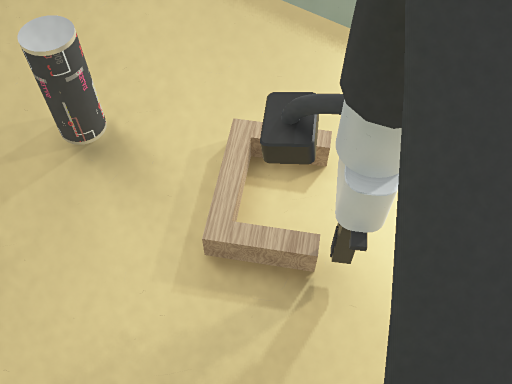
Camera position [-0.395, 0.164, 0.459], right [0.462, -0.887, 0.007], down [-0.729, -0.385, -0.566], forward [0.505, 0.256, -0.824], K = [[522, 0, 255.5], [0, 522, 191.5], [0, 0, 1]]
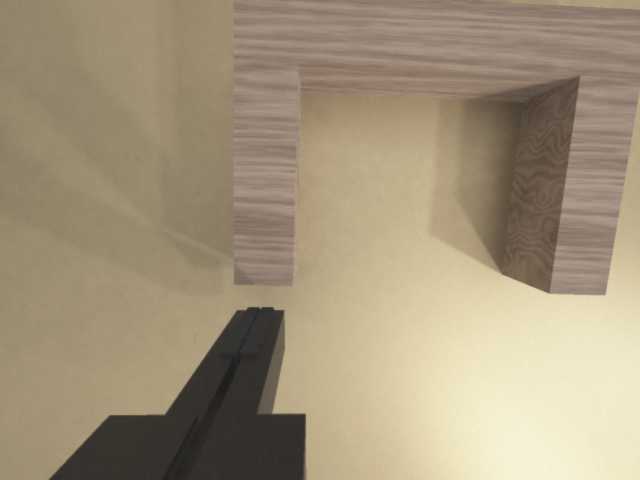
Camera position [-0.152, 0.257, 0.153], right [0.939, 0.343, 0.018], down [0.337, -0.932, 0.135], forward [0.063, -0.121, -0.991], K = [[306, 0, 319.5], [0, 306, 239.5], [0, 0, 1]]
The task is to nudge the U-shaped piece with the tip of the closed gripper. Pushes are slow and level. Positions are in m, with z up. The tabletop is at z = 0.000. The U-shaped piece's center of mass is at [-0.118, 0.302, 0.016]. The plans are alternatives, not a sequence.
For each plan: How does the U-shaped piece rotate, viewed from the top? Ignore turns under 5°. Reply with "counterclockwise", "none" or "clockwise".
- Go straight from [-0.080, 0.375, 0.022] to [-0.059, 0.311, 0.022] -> clockwise
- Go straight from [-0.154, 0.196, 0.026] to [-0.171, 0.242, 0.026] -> clockwise
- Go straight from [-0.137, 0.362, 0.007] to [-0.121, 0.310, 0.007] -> none
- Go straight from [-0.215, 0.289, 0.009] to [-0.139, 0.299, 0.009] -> none
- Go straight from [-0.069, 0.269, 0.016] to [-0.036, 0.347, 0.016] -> counterclockwise
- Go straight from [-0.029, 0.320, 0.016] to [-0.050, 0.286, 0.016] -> clockwise
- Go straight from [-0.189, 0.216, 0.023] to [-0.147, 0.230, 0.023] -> counterclockwise
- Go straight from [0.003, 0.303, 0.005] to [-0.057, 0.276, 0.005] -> clockwise
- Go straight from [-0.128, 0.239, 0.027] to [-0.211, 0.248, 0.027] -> clockwise
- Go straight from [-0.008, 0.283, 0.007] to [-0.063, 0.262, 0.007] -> clockwise
